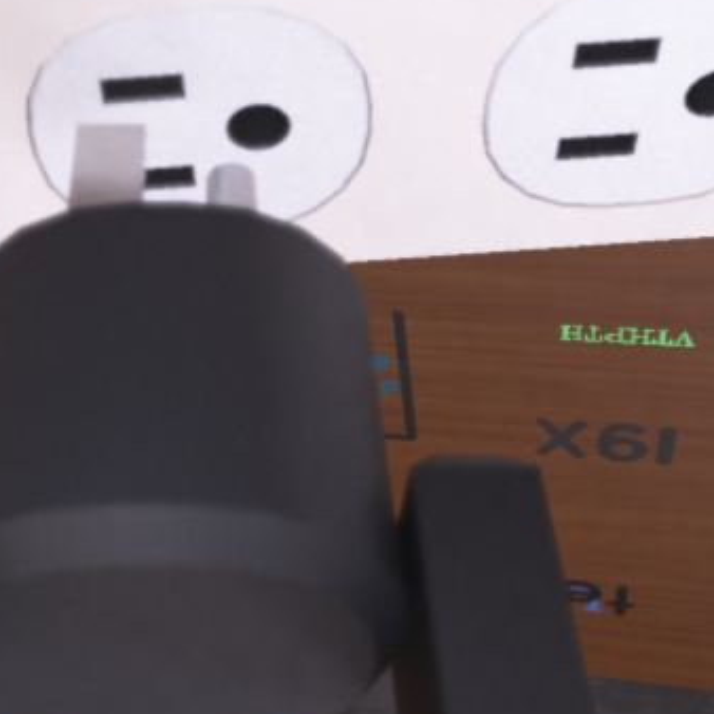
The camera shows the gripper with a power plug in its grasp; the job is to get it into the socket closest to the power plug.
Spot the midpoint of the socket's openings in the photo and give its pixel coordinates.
(200,131)
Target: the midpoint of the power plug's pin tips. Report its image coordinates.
(169,176)
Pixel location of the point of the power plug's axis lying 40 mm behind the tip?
(157,574)
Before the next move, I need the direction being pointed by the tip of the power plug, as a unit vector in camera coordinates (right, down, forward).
[0.00, -0.66, 0.75]
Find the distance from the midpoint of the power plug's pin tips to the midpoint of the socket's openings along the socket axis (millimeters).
8 mm
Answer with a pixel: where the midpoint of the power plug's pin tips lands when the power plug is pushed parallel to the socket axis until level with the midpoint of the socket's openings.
(168,119)
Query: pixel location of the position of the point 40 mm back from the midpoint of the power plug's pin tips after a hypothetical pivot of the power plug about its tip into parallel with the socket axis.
(173,584)
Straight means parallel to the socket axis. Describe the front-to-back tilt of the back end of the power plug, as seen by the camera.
Leaning toward the camera
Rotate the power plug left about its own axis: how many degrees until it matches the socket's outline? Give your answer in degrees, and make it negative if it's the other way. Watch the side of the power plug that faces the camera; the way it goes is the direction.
5
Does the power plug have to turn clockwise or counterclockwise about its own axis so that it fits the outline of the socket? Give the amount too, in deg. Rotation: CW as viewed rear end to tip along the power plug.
Counterclockwise, 5 deg
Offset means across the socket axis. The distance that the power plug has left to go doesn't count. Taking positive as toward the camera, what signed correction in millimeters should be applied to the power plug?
-2 mm
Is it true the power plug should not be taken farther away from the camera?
No
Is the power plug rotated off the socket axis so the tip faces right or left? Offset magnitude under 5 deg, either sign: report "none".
none
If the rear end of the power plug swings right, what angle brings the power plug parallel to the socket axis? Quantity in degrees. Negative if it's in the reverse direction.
1
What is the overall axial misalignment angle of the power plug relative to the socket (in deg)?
3 deg
